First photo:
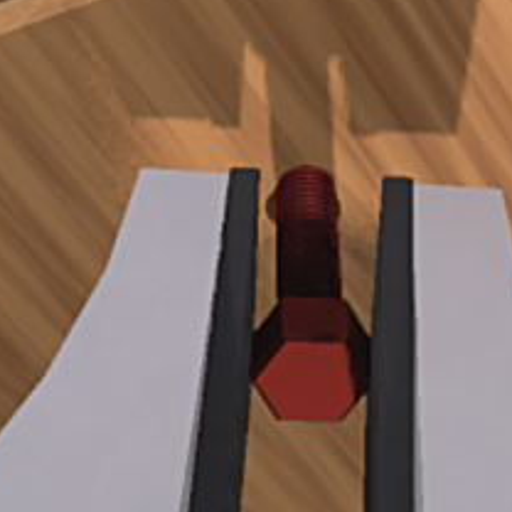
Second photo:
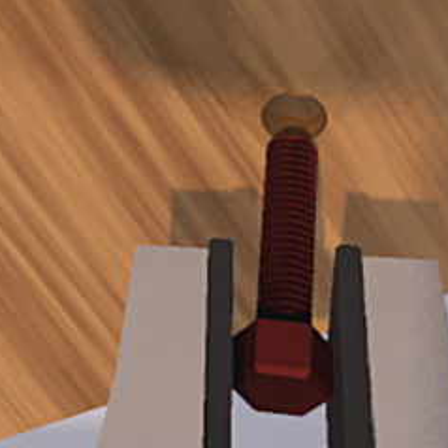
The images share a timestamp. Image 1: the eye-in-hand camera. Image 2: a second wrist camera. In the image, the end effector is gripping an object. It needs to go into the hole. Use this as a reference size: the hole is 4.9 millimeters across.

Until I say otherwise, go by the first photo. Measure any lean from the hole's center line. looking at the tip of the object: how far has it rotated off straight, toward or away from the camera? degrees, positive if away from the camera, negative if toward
+14°

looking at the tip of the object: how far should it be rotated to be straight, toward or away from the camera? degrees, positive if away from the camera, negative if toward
-14°

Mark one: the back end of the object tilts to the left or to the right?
right

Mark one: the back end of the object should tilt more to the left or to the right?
left

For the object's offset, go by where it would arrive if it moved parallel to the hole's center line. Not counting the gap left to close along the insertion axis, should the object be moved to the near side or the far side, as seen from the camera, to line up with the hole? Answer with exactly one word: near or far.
far
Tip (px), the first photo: [305, 189]
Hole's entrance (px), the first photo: [303, 208]
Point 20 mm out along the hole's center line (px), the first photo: [285, 469]
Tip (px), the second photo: [291, 148]
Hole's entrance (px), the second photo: [294, 117]
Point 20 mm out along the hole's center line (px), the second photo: [303, 328]
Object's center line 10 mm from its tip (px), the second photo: [286, 269]
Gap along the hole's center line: 0.001 m
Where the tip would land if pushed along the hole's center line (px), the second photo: [291, 143]
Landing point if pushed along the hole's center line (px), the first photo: [306, 182]
